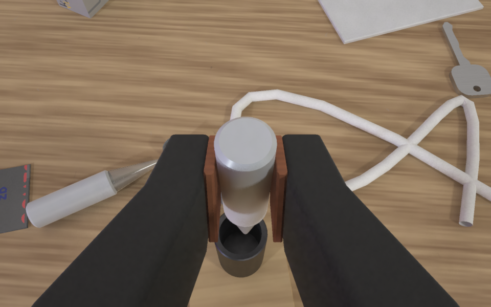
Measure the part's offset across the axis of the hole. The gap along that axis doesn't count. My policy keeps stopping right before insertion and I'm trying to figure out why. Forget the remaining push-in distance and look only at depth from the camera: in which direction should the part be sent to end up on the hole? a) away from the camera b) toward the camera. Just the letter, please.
a

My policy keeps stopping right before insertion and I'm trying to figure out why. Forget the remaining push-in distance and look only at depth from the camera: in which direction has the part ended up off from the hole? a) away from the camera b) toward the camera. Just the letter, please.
b

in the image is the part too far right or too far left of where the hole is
too far right
